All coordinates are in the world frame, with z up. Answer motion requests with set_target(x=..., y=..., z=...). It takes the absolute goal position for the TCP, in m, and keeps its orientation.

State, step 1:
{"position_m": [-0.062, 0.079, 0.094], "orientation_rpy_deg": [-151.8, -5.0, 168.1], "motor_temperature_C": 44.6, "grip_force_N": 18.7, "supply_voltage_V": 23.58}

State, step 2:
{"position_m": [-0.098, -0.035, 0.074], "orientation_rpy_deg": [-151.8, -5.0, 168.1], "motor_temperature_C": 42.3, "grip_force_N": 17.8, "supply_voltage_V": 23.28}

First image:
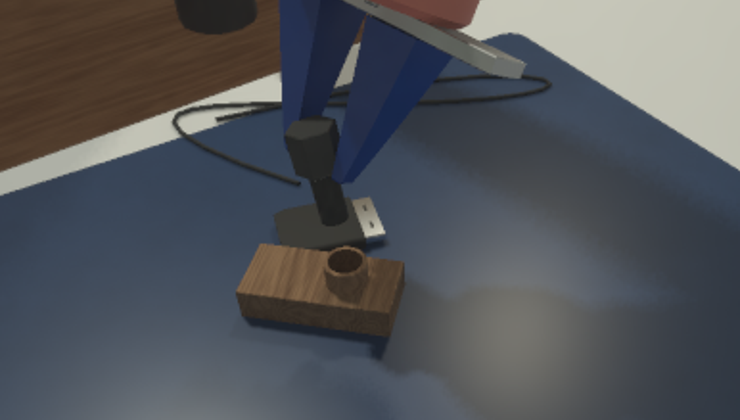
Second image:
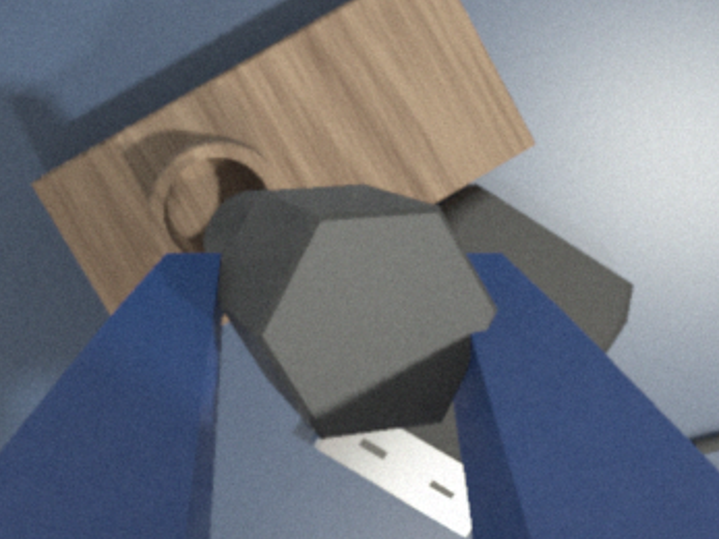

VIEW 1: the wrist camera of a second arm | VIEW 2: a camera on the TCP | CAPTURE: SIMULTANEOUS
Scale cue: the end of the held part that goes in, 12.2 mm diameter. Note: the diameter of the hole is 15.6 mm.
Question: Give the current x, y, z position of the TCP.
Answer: [-0.098, -0.035, 0.074]
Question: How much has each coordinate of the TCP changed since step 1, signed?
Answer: [-0.036, -0.114, -0.020]
